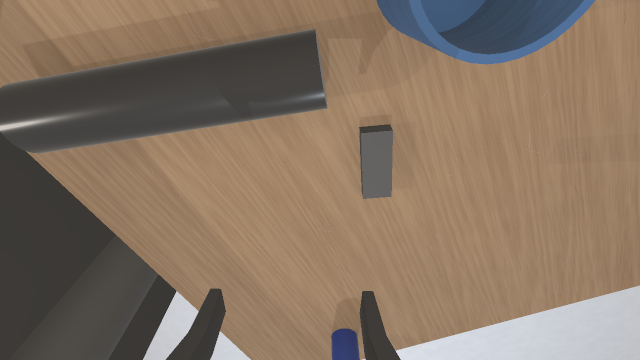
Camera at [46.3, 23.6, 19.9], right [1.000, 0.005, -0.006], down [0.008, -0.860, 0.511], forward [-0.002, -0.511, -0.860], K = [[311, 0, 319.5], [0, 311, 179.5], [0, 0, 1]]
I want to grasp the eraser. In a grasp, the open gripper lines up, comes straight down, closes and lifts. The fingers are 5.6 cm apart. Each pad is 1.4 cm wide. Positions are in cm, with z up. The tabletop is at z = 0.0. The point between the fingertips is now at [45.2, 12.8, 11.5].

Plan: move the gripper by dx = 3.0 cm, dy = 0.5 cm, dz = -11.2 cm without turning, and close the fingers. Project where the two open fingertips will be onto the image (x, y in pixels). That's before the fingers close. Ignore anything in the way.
[307, 163] and [386, 164]

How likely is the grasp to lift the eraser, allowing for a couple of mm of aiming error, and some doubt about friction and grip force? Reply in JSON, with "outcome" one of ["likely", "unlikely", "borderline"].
{"outcome": "unlikely"}
